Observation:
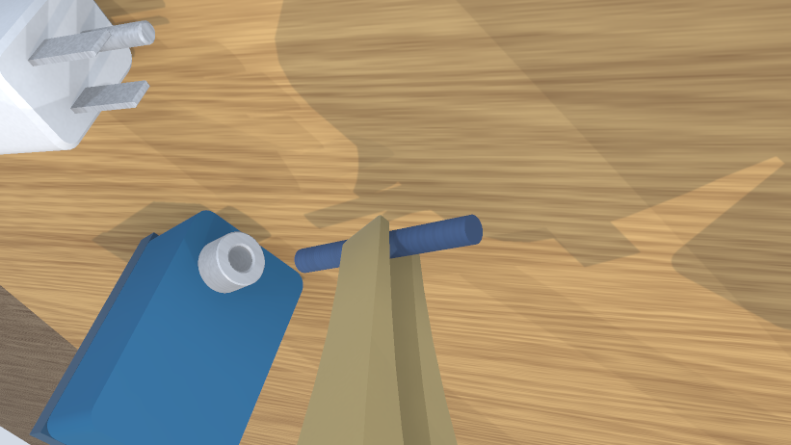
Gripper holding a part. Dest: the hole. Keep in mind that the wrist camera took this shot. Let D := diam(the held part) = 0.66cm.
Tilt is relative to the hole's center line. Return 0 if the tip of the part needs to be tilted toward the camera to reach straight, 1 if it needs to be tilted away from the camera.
1
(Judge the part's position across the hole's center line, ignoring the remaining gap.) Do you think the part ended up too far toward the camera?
No
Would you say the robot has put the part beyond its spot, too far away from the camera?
Yes
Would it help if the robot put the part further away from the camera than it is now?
No
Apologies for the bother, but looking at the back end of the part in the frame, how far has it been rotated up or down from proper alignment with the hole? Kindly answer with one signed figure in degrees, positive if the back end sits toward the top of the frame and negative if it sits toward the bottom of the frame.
-8°
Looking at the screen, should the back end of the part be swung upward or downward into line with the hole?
upward
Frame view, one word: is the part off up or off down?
down
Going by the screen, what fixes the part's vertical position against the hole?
Bring it higher
